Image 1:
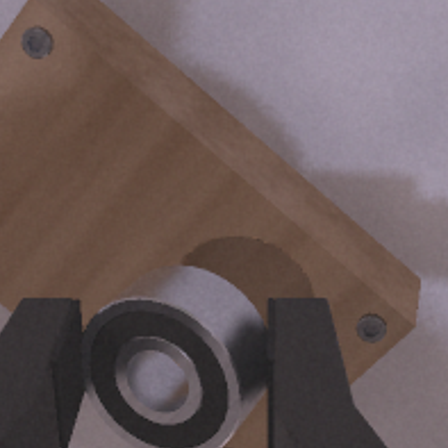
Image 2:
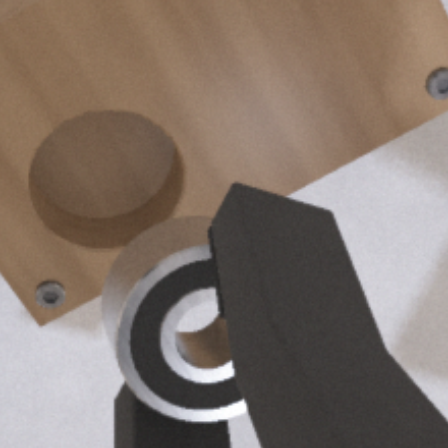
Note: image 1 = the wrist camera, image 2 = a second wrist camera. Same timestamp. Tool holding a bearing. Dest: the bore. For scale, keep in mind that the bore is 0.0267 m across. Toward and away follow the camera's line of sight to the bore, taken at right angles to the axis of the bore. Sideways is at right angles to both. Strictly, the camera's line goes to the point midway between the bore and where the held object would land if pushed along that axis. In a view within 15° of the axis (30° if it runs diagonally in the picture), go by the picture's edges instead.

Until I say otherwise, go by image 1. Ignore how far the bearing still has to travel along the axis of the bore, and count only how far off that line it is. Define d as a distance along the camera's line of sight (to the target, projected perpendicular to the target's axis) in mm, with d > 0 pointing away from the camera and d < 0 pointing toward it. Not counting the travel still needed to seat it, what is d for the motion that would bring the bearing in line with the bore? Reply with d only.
9

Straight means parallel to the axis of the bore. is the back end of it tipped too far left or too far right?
left
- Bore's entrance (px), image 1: (241, 304)
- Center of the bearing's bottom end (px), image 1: (193, 344)
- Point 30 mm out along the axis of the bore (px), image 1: (201, 392)
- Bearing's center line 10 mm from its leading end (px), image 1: (162, 376)
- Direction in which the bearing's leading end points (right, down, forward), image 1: [0.37, -0.35, 0.86]
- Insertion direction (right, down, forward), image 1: [0.19, -0.39, 0.90]
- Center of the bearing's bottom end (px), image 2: (189, 300)
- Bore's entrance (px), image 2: (106, 182)
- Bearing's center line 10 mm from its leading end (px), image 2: (207, 330)
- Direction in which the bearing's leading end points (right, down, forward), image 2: [-0.12, -0.23, 0.96]
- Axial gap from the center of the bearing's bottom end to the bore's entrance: 32 mm
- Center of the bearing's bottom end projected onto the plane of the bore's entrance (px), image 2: (159, 196)
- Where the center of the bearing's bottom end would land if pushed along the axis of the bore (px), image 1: (238, 256)

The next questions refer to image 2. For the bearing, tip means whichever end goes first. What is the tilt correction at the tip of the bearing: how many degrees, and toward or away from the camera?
9° toward the camera

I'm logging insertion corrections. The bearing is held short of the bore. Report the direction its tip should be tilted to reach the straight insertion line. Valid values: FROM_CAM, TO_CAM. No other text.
TO_CAM
